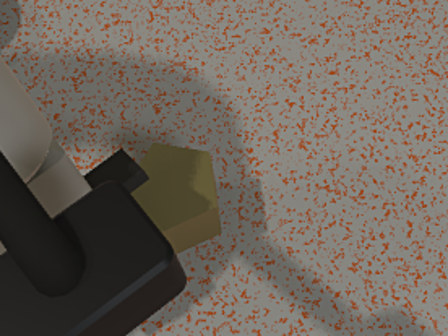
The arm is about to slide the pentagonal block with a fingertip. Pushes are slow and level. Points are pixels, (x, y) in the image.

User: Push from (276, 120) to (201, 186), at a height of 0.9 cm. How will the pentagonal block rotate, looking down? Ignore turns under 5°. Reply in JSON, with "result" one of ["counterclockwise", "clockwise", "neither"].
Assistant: {"result": "neither"}
